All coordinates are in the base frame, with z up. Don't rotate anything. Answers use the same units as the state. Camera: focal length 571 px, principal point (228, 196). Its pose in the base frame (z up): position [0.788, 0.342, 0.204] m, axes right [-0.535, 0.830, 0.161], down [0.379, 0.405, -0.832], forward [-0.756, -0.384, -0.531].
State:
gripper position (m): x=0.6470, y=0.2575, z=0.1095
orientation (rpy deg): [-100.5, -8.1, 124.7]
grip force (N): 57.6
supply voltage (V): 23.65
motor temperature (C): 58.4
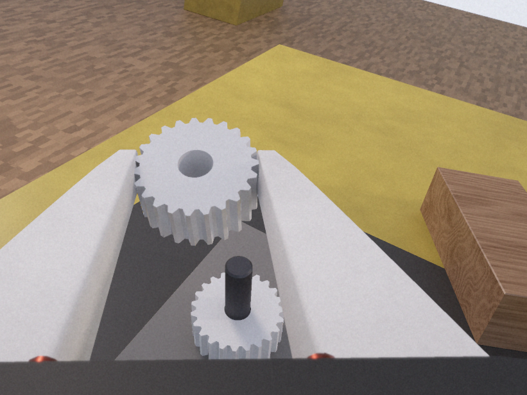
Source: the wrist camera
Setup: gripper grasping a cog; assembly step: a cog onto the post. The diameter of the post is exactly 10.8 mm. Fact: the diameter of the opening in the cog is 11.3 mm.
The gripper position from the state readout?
x=0.6470, y=0.2575, z=0.1095
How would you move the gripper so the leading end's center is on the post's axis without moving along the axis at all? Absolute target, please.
x=0.6399, y=0.2691, z=0.1116
